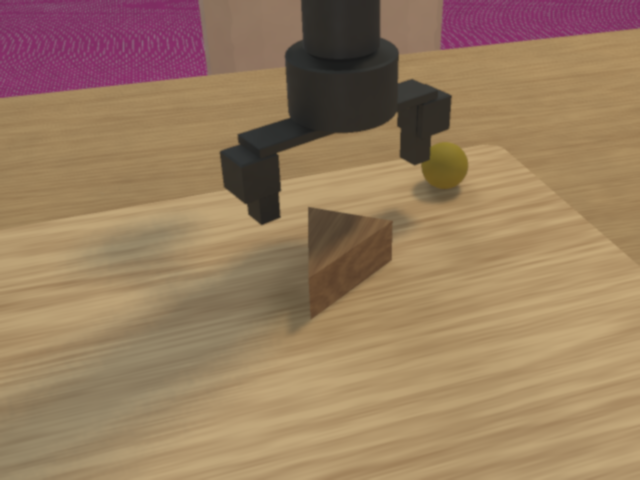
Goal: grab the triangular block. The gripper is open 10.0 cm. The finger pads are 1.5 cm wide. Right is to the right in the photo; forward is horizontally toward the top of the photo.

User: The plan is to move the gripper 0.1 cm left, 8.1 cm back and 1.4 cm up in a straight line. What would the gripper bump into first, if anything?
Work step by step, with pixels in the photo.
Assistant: Path of the gripper's tip: [343, 186] to [344, 242]
Height above the table: 3.4 cm to 4.8 cm
Nothing is in the way.
Answer: Nothing
